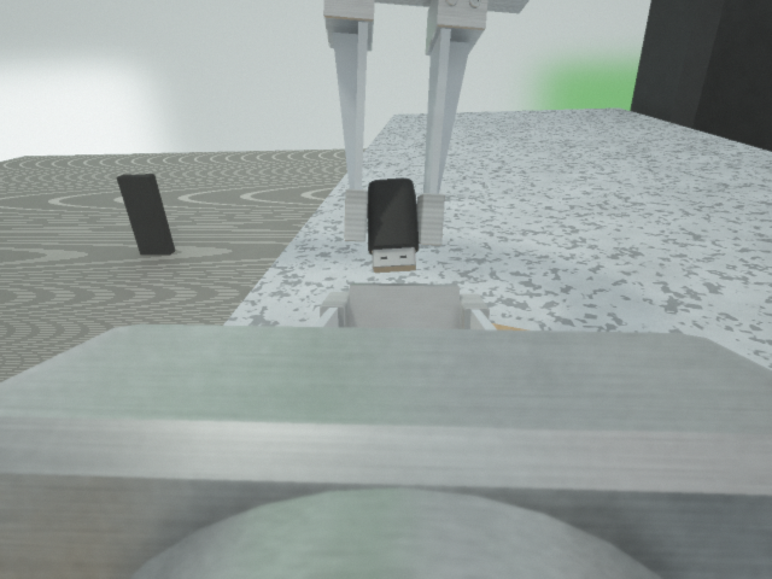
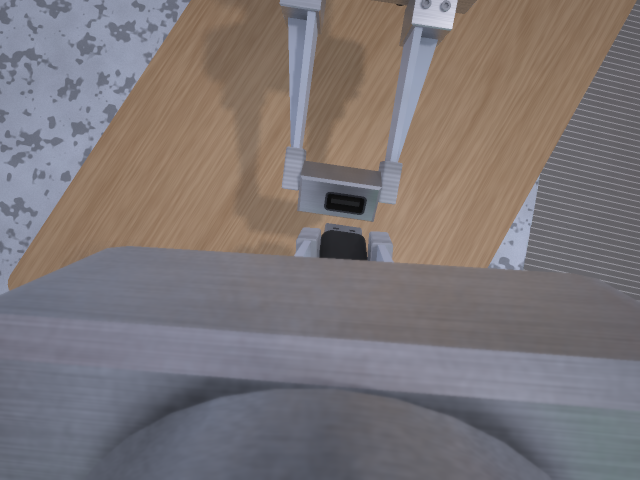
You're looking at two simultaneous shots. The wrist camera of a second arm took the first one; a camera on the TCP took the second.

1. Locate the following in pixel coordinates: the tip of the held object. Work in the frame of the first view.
(394, 269)
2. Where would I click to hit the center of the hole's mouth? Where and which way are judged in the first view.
(394, 290)
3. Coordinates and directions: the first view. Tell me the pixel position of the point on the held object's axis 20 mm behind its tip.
(392, 221)
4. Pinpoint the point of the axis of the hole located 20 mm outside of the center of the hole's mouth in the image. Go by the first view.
(395, 238)
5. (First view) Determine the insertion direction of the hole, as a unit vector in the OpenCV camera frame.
[-0.02, 0.97, -0.25]
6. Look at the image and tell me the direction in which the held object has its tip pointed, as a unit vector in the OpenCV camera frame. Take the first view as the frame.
[0.04, 0.97, -0.26]
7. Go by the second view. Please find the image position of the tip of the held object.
(342, 231)
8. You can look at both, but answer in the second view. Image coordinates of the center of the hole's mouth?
(345, 203)
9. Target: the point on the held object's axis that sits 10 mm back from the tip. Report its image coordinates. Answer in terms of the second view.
(342, 245)
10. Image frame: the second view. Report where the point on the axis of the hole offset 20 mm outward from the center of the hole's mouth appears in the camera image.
(343, 228)
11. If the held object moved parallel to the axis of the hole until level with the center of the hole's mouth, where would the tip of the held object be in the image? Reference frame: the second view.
(343, 218)
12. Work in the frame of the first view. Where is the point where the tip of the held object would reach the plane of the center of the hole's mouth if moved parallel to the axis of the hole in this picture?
(394, 296)
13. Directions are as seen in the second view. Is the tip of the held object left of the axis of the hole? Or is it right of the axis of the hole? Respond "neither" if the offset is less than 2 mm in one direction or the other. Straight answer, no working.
neither
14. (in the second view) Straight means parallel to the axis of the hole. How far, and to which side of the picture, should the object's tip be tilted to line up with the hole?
3° to the right
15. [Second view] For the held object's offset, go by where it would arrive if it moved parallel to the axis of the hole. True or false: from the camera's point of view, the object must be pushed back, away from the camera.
False
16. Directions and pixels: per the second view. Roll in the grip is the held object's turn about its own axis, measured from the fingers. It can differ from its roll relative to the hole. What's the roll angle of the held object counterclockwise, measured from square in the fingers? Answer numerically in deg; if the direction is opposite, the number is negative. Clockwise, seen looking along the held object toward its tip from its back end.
-9
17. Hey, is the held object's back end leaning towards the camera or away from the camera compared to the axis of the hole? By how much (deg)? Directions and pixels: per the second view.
1° away
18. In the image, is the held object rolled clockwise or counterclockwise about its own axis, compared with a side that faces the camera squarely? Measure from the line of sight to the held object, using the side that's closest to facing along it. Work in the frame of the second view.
clockwise
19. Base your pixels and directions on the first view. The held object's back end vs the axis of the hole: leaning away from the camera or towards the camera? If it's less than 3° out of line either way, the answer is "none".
none
